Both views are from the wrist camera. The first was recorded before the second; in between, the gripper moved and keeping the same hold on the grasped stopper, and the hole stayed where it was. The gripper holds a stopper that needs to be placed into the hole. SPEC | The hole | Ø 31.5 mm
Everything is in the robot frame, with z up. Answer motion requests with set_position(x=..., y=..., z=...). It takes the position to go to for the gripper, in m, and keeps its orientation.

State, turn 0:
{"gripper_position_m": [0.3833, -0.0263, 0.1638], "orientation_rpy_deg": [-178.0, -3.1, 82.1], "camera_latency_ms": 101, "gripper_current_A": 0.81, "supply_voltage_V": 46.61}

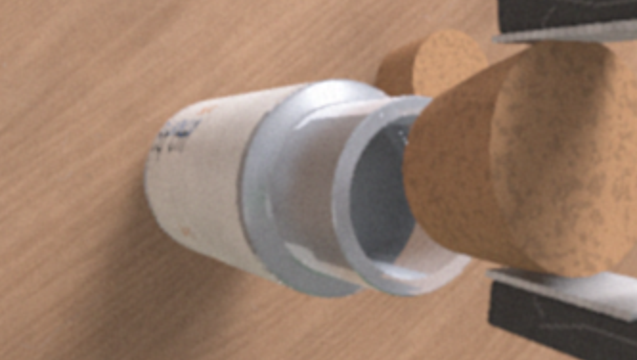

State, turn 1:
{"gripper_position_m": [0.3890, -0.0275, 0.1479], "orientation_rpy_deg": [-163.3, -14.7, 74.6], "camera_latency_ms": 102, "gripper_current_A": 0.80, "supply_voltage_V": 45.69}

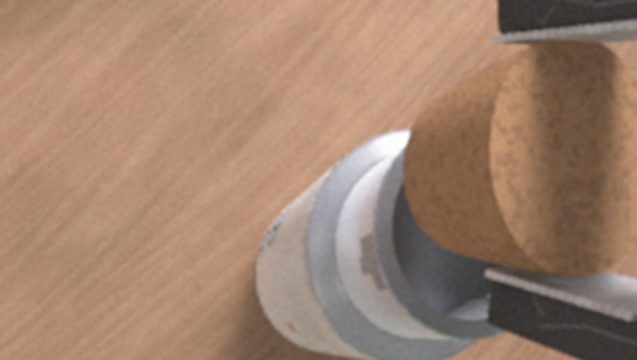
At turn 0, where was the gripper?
[0.3833, -0.0263, 0.1638]
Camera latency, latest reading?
102 ms
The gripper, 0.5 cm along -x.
set_position(x=0.3840, y=-0.0275, z=0.1479)
